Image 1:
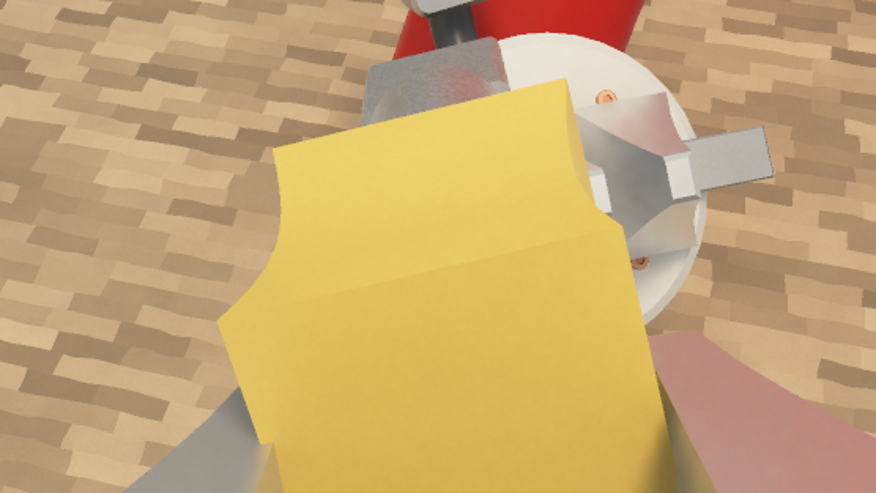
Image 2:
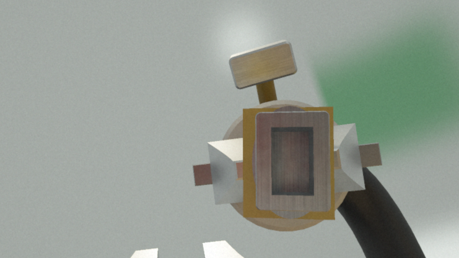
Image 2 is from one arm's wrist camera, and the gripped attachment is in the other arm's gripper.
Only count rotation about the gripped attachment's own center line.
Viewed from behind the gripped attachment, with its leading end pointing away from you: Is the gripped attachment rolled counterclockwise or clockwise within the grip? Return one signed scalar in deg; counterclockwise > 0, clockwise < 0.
7.1
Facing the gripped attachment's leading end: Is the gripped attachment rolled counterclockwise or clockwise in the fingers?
clockwise
